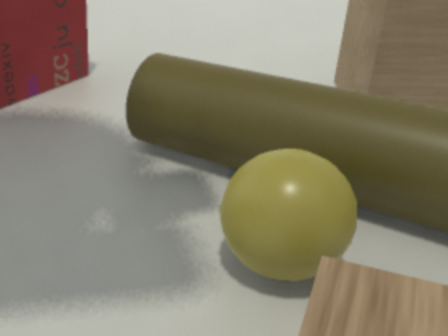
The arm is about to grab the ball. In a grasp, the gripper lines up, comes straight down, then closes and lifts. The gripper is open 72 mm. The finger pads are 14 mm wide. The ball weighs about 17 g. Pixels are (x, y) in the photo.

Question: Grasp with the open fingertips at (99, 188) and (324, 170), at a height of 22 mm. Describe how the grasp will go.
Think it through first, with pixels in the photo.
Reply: Way in: clear.
The fingers overlap it by 12 mm from their tips.
They only catch its edge, so the first finger pushes it aside.
Answer: A finger catches its edge, and pushes it aside.
